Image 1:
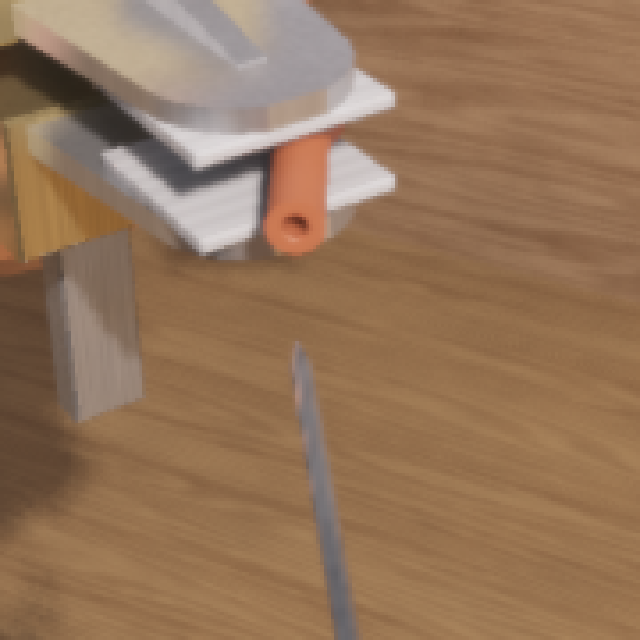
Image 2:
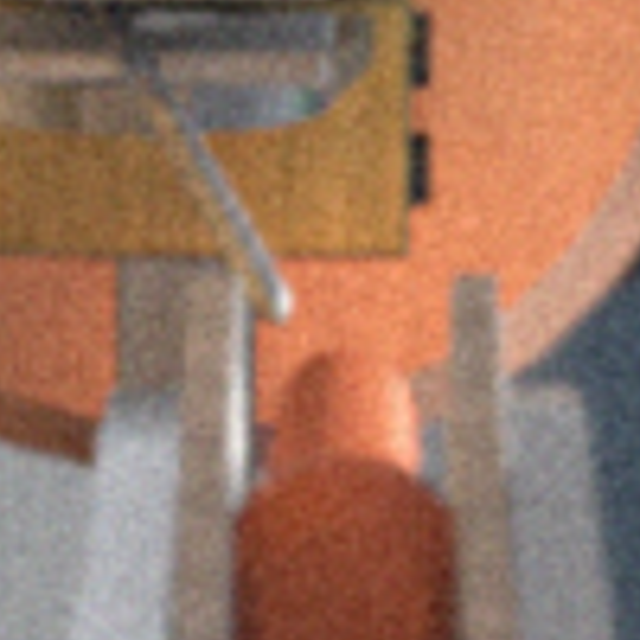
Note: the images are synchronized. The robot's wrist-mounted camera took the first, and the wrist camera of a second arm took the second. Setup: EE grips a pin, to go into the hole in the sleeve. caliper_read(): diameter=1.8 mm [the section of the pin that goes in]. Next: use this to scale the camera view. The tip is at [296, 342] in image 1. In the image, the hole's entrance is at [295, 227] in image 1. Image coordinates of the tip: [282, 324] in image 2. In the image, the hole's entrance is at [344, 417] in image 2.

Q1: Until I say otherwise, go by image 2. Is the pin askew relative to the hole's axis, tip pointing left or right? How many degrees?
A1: Right, 13°
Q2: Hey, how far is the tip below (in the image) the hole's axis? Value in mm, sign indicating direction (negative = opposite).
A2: -0.6
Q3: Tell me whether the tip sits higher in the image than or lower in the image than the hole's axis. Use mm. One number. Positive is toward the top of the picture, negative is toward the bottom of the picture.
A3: 0.6
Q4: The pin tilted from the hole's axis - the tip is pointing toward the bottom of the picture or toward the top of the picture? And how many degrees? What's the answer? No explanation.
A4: Down, 9°
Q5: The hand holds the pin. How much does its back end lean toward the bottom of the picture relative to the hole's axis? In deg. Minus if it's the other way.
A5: -9
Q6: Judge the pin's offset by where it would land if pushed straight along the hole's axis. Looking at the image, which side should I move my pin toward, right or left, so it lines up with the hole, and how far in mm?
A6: Right, 2.7 mm
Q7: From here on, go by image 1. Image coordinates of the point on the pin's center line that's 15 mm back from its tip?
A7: [322, 488]
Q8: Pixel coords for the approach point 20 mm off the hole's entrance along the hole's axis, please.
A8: [284, 360]
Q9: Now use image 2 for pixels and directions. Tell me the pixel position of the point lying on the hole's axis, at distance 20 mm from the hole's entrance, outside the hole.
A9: [344, 307]
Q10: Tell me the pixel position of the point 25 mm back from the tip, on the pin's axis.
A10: [180, 140]
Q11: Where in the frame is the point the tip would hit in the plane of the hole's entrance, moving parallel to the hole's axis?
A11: [275, 400]
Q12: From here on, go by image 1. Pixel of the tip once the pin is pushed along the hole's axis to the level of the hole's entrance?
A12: [303, 254]
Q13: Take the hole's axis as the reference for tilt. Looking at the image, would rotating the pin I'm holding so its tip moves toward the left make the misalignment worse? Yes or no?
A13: Yes
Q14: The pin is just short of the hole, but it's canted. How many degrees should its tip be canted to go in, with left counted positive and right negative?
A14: -10°
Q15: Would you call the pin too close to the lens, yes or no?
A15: No
